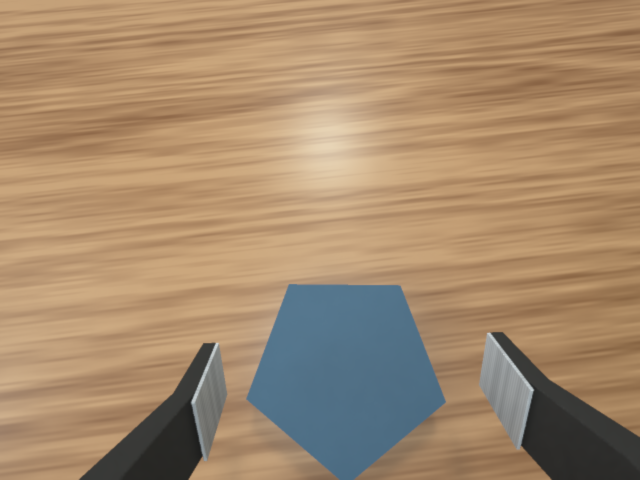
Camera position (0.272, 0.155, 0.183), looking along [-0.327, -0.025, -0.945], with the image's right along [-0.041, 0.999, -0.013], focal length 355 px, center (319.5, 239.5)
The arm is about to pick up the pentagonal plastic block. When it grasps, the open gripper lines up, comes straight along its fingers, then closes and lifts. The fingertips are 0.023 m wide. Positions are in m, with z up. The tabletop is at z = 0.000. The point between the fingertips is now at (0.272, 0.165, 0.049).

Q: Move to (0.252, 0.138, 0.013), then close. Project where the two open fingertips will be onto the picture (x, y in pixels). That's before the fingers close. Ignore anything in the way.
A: (191, 320) and (386, 313)

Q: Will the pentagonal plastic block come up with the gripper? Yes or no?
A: No
